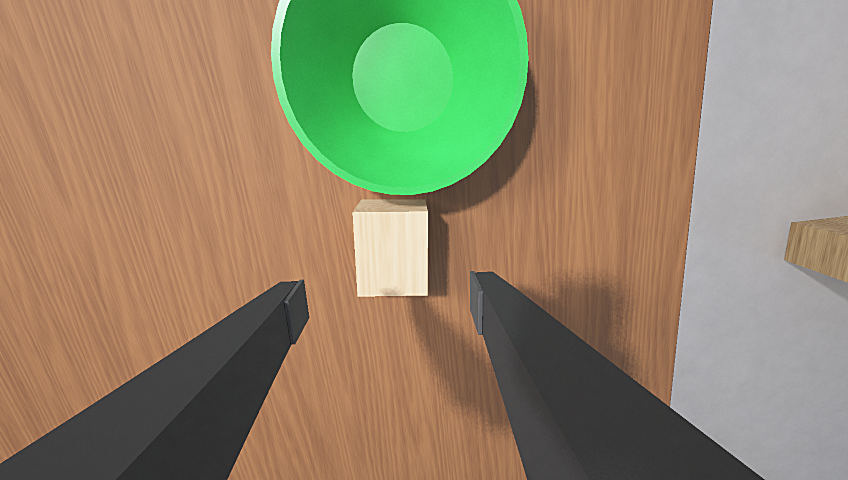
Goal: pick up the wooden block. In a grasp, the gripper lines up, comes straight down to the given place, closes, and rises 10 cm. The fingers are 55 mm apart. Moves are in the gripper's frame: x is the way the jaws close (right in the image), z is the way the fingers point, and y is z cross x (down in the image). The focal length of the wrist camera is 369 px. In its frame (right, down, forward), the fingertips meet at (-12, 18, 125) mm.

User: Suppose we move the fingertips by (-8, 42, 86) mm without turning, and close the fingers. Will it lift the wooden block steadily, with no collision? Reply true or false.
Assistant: false

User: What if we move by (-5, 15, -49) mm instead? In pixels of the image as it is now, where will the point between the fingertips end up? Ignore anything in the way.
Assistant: (357, 453)

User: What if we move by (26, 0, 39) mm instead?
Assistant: (452, 253)

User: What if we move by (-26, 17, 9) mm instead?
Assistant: (324, 328)

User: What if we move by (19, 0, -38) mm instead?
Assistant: (457, 358)

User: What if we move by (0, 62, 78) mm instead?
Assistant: (403, 332)

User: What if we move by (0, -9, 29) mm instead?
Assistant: (391, 244)

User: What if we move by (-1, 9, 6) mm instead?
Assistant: (388, 310)
